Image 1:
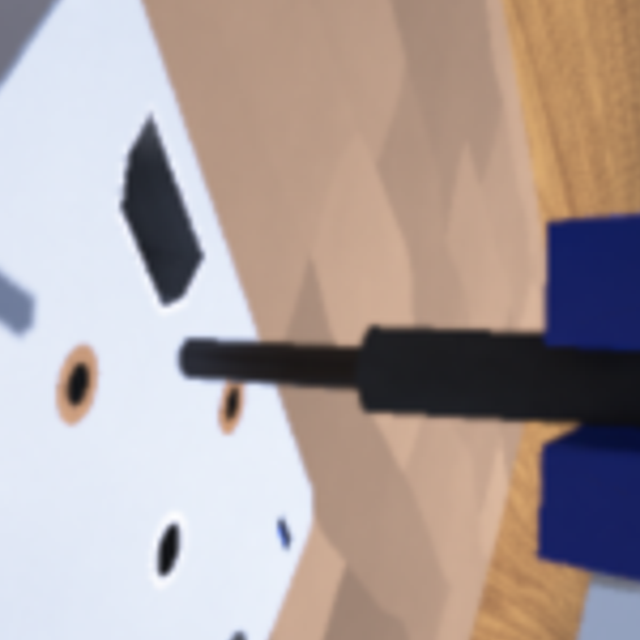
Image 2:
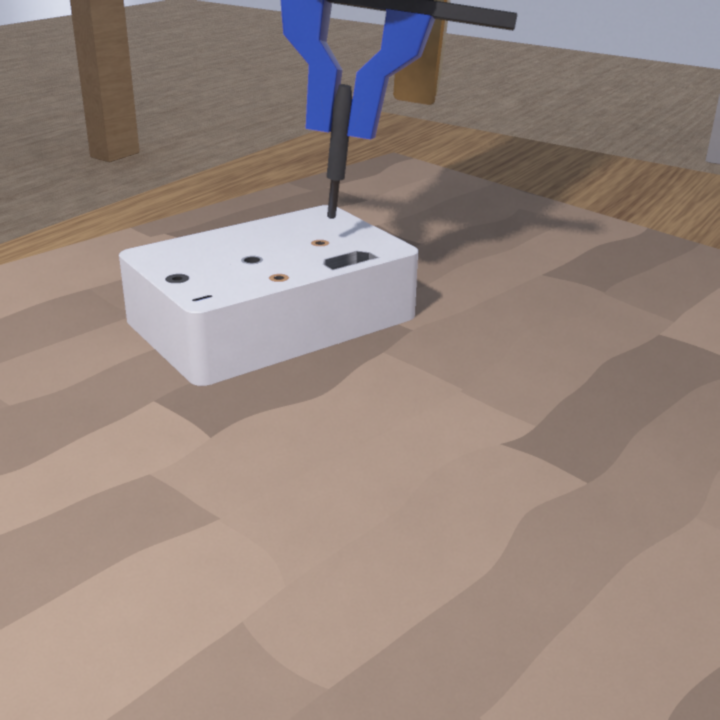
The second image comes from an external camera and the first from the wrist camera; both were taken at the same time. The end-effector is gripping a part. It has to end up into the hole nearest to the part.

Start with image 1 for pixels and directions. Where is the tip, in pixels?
(183, 357)
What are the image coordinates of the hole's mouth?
(77, 384)
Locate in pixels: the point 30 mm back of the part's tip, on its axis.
(505, 375)
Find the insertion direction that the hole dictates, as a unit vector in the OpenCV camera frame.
[-0.90, -0.10, 0.41]
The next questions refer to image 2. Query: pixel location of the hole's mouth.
(320, 243)
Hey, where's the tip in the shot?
(331, 217)
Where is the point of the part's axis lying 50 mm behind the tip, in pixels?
(343, 100)
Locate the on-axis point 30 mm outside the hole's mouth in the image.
(319, 175)
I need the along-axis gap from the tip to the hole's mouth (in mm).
12 mm
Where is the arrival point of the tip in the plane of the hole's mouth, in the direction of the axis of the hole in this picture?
(331, 243)
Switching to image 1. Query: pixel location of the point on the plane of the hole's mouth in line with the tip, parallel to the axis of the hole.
(75, 338)
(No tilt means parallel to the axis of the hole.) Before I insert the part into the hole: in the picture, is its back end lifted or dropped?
Lifted
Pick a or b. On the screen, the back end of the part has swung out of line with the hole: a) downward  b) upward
b
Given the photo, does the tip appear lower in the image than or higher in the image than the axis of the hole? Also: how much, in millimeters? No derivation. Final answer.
higher, 4 mm
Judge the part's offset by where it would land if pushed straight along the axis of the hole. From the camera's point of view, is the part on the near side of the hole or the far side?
The near side.
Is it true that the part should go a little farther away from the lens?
Yes
